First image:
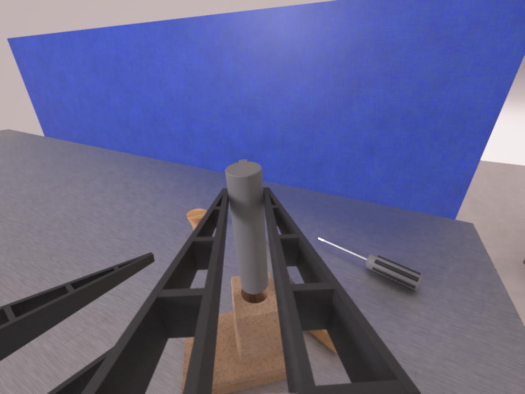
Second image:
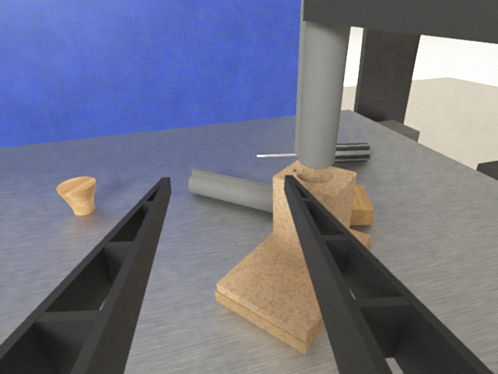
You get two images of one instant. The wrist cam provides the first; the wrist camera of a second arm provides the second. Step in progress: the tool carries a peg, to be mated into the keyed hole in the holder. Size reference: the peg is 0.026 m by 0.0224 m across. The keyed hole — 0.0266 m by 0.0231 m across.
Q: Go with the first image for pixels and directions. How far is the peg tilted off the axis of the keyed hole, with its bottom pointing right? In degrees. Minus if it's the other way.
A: +4
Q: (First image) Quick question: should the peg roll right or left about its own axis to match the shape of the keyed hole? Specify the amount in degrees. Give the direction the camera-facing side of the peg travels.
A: 9° right
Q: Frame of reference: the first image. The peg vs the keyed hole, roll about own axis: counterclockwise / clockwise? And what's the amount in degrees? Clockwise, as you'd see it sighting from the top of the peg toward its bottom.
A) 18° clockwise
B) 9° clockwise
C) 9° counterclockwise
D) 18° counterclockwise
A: B
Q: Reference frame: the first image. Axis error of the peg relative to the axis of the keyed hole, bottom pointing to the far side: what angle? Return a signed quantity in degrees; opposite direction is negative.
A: +4
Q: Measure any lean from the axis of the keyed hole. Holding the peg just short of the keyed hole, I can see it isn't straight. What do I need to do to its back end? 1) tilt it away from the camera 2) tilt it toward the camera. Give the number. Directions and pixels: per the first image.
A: 1
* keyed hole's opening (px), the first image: [254, 291]
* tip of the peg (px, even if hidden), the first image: [254, 283]
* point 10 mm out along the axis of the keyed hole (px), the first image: [254, 283]
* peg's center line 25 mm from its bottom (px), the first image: [252, 260]
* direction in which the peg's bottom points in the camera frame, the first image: [0.05, 0.86, 0.50]
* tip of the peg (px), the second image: [316, 160]
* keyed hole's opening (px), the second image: [314, 174]
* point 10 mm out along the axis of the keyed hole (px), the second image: [315, 160]
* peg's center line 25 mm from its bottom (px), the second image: [319, 122]
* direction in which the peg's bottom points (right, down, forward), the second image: [0.04, 0.83, 0.55]
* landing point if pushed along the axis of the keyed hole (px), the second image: [315, 175]
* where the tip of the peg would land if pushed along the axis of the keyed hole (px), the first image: [254, 292]
